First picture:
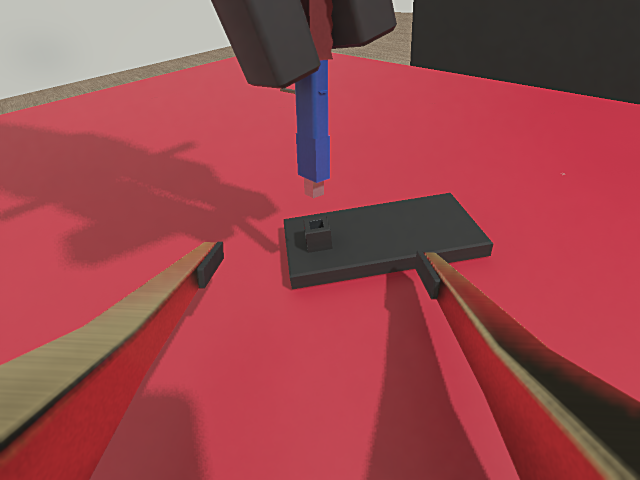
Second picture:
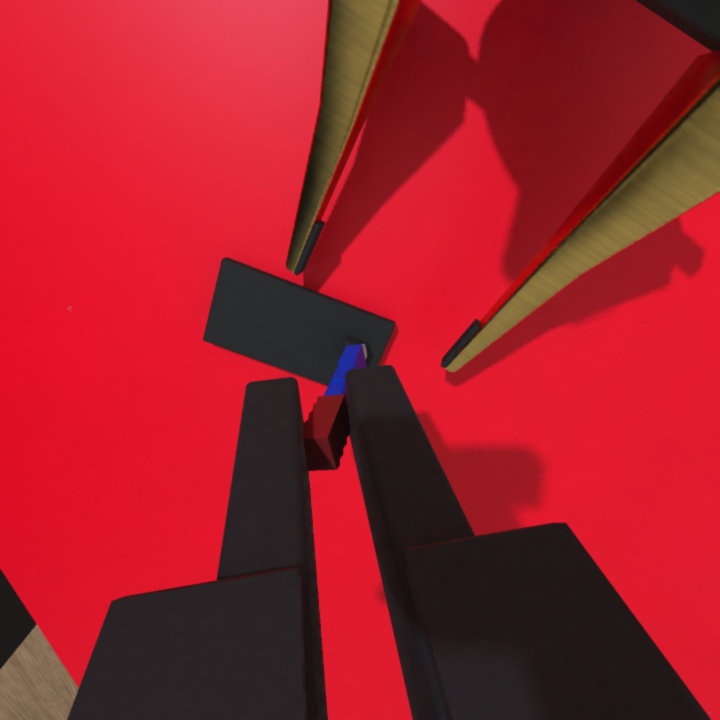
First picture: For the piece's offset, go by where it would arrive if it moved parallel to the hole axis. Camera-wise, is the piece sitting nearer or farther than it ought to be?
nearer

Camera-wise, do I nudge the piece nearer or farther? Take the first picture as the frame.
farther

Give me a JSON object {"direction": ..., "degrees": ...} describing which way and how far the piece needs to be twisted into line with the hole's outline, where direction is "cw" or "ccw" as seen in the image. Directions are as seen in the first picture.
{"direction": "cw", "degrees": 32}

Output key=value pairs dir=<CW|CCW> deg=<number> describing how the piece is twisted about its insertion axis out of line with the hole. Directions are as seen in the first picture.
dir=CCW deg=32

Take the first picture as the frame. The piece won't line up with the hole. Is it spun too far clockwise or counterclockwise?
It's spun 32° too far counterclockwise.

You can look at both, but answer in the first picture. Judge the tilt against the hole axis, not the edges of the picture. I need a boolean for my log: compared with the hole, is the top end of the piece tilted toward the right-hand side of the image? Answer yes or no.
yes

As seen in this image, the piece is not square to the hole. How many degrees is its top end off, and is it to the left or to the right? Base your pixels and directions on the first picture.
5 degrees, to the right

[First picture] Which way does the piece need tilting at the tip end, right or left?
Right

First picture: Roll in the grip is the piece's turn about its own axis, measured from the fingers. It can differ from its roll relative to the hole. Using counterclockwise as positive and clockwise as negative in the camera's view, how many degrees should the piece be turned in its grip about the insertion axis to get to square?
-8°

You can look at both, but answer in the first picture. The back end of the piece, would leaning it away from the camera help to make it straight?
No
